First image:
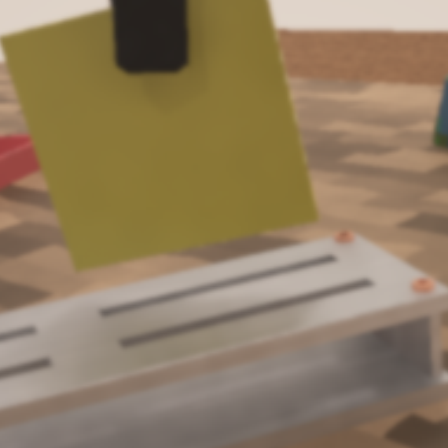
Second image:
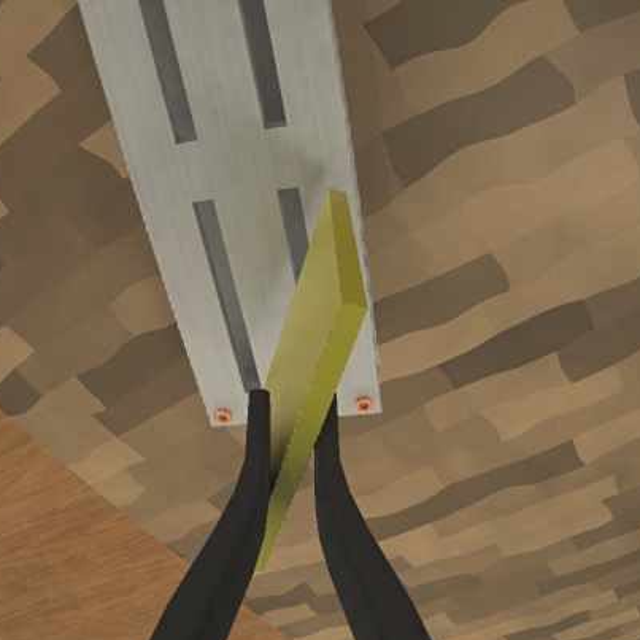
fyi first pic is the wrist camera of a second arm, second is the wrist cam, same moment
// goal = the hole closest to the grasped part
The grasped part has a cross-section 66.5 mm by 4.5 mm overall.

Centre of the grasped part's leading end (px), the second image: (298, 305)
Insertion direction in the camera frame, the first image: [0.11, 0.91, 0.40]
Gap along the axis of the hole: 13.0 mm
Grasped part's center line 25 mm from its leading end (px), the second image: (298, 354)
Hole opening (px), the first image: (221, 284)
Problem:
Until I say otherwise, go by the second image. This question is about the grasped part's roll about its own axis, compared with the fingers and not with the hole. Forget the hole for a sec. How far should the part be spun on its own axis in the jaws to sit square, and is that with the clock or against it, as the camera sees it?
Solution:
16 degrees against the clock
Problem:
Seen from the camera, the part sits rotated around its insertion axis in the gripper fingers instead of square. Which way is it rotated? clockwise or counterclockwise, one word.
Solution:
clockwise
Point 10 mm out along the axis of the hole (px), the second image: (306, 316)
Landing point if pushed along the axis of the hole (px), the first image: (202, 290)
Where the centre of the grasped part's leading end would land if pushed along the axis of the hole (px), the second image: (301, 279)
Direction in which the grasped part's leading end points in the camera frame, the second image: [0.02, -0.60, 0.80]
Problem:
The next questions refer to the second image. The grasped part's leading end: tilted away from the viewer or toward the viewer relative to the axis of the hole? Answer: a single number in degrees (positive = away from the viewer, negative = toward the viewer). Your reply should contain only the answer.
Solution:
+7
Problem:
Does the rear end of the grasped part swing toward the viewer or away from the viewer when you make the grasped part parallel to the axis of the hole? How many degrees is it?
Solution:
Away, 7°
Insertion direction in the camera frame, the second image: [0.06, -0.69, 0.72]
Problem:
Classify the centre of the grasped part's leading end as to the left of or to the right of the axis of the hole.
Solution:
Left
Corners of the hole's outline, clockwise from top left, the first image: (97, 310), (330, 254), (339, 260), (102, 317)
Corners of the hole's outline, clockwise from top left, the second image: (276, 189), (298, 186), (333, 385), (315, 386)
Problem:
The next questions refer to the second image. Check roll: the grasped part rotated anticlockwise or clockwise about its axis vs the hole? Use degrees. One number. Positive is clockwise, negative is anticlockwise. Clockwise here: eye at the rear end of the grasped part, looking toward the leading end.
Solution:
+25
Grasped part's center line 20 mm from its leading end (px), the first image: (175, 172)
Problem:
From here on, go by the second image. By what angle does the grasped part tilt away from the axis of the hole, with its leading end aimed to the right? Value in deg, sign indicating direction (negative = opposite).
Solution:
-2
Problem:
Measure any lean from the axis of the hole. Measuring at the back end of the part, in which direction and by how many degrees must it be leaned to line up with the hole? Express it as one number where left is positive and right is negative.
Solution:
+2°
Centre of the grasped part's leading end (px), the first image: (195, 244)
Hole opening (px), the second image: (307, 296)
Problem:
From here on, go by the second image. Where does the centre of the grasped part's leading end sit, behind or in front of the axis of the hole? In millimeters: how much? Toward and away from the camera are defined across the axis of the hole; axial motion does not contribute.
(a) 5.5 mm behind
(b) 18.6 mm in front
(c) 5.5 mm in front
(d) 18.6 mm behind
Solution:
c
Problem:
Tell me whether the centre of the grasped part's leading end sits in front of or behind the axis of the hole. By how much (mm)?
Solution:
In front, 5.5 mm
